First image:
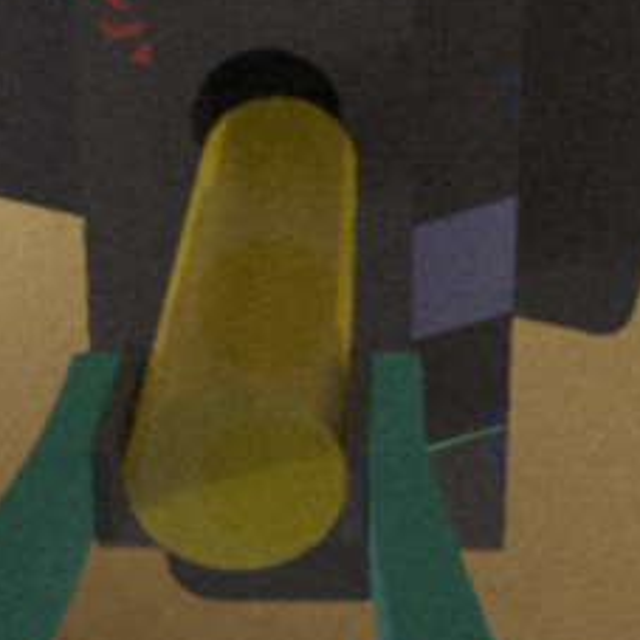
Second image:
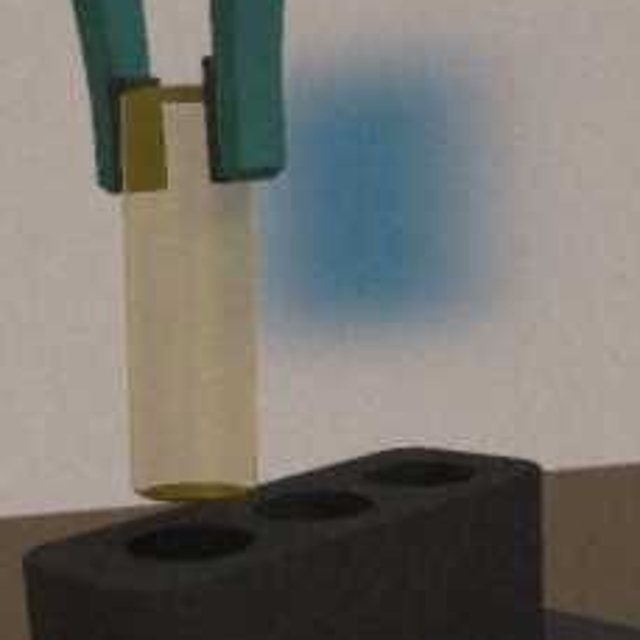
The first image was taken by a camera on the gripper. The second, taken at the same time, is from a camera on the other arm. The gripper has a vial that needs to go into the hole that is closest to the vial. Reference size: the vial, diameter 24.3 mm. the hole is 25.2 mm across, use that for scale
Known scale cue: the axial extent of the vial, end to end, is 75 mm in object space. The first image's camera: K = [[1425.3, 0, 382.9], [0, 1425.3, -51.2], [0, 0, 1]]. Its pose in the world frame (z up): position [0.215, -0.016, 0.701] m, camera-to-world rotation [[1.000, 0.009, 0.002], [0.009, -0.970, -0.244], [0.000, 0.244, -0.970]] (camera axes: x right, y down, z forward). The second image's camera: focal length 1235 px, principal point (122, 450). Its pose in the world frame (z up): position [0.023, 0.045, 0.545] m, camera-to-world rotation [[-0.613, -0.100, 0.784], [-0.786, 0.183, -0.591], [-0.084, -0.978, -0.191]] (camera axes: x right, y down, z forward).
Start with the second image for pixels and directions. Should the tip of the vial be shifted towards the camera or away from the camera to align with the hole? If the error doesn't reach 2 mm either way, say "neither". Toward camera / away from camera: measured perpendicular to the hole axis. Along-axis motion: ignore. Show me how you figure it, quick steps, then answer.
The second image: tip at (194, 492), hole at (190, 542)
The first image: tip at (279, 164), hole at (268, 121)
Let g be the gap along the axis, d the offset away from the second image's camera, and s the offset to the right in the second image
s ≈ 1.5 mm
In the second image it looks 9.6 mm out along the axis: 0.96 g + 0.27 d = 9.6
In the first image it looks 3.3 mm across the axis (right is positive): 0.88 d - 0.47 s = 3.3
Solving: g = 8.7 mm, d = 4.6 mm
Final answer: towards
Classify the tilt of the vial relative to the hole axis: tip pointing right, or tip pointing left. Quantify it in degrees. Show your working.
Tip at (194, 492)
50 mm back along its center line: (188, 230)
If it were straight, that would be at (174, 230)
The difference has a component of 14.3 px right
At about 5.39 px/mm, that's 14.3 / 5.39 = 2.7 mm
Its back end leans asin(2.7 / 50) = 3° that way, so its tip points left
Final answer: left, 3°
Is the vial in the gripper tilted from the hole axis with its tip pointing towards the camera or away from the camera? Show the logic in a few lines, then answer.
If it were straight, the vial would be seen about 77° from end-on
It's seen about 80° from end-on
Its back end leans 80 - 77 = 3° away from the camera, so its tip points towards the camera
Final answer: towards
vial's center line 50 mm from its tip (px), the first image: (253, 347)
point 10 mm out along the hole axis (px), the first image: (263, 143)
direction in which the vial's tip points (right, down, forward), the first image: [0.00, -0.31, 0.95]
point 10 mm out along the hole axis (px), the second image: (186, 491)
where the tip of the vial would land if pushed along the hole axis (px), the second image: (197, 535)
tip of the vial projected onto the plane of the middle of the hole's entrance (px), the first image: (283, 144)
